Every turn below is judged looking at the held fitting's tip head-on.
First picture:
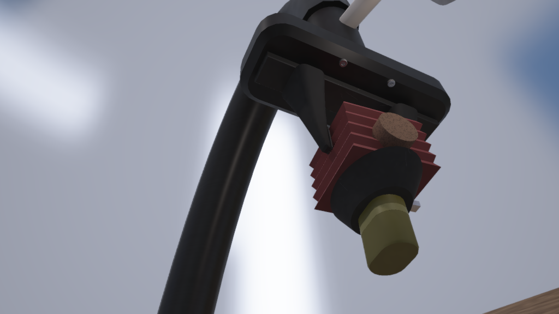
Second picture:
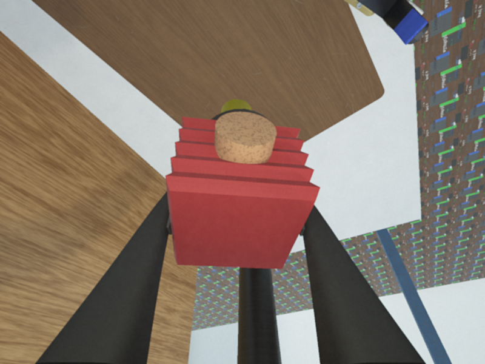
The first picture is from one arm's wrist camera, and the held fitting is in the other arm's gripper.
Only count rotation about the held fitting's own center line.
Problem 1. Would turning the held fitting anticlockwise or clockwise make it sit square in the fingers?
Clockwise
